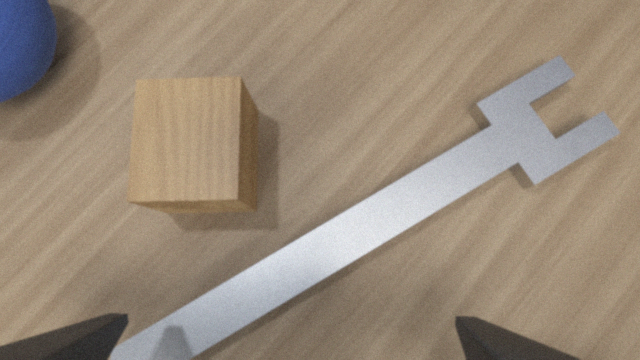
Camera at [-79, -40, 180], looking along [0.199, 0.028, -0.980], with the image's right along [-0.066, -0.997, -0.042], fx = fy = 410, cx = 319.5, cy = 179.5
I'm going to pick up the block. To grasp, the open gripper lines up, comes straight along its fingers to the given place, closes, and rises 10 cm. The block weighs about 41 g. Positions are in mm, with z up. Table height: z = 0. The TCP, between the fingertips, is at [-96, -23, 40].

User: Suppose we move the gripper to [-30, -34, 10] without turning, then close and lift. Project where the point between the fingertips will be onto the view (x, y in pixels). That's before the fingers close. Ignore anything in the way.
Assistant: [314, 145]

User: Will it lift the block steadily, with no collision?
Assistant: No.

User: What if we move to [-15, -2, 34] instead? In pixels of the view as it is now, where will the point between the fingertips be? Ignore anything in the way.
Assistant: [224, 97]

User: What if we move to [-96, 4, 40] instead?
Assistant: [207, 324]

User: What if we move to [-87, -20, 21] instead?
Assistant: [286, 287]

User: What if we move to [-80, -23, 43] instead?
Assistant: [285, 269]

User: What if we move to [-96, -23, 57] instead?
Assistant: [282, 327]
